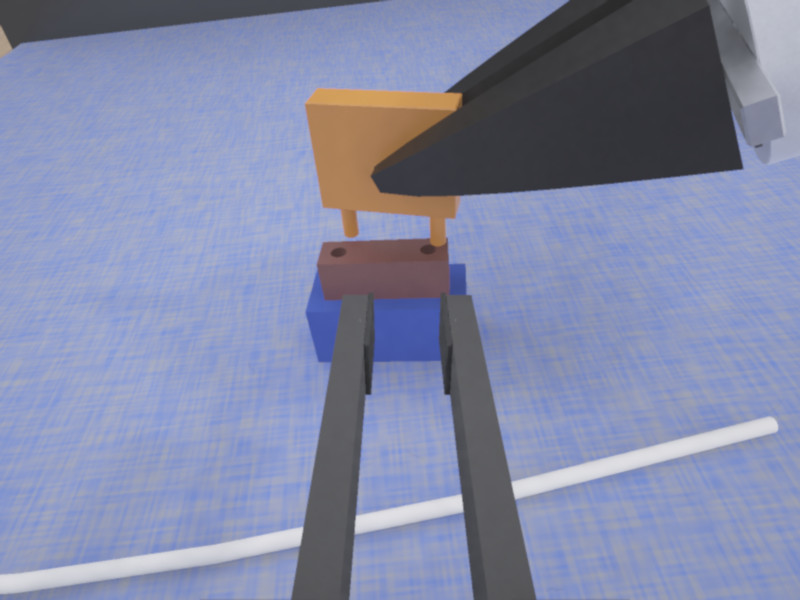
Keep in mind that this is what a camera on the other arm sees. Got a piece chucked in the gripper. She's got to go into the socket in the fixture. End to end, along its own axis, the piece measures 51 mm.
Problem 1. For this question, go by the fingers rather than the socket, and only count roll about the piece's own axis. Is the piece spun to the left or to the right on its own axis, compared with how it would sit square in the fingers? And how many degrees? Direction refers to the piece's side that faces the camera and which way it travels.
0.0°

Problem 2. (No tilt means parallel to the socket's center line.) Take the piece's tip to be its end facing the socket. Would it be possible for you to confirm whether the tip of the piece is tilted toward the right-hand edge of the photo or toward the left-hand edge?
It is tilted toward the left-hand edge.

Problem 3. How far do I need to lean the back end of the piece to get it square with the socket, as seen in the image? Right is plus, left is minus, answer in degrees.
-1.6°

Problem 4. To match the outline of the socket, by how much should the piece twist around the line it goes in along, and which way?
Anticlockwise, 9.7°.

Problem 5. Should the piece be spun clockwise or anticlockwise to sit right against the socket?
anticlockwise

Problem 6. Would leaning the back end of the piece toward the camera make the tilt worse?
Yes

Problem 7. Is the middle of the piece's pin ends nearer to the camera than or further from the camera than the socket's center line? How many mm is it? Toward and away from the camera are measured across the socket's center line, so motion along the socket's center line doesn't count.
further, 5.4 mm

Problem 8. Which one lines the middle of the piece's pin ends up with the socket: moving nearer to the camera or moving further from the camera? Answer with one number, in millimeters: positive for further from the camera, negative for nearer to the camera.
-5.4

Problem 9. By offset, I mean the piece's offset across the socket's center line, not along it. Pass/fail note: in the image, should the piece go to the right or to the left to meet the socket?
To the left
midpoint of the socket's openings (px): [383, 250]
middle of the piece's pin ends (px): [394, 238]
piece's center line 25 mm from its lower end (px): [389, 175]
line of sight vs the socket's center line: 54.4°
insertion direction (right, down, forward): [0.09, 0.75, 0.65]
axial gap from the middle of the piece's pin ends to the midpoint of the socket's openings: 0.8 mm
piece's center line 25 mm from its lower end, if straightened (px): [386, 174]
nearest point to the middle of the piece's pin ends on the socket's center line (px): [382, 249]
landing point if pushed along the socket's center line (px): [394, 240]
